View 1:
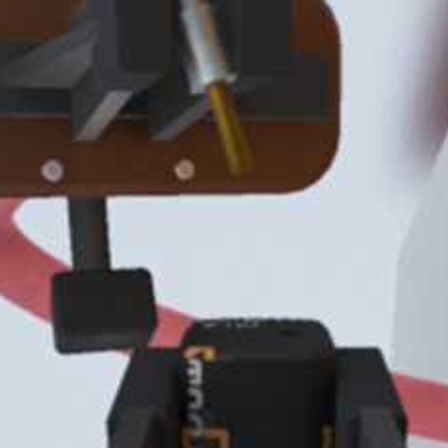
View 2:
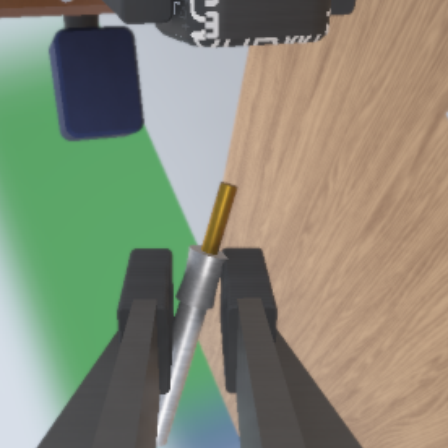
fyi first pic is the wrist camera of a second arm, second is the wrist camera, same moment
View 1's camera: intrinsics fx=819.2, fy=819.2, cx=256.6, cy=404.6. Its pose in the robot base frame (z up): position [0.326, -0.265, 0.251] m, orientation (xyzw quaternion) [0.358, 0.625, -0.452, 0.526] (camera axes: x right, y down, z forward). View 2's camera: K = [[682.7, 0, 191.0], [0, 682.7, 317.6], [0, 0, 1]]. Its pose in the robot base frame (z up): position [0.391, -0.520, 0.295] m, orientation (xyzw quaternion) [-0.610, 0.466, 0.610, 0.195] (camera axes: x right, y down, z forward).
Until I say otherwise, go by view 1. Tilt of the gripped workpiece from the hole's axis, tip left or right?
right
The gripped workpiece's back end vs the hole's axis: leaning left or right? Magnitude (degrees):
left, 19°
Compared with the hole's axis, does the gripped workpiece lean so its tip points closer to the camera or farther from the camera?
closer
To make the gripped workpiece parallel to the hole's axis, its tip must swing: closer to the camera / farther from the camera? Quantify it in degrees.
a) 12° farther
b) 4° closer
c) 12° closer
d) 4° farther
d
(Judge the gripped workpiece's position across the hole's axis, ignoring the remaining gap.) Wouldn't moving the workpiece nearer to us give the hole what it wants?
Yes
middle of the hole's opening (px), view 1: (292, 333)
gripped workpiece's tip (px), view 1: (243, 169)
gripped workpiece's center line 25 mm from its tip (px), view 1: (191, 12)
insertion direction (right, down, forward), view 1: [0.00, 0.96, 0.29]
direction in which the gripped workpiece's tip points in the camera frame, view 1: [0.32, 0.92, 0.21]
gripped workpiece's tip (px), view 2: (229, 184)
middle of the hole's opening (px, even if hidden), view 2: (266, 34)
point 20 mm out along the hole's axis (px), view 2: (262, 143)
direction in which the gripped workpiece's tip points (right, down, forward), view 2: [0.27, -0.91, -0.31]
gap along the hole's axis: 0.0264 m
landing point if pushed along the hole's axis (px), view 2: (231, 38)
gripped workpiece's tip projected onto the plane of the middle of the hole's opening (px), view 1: (244, 329)
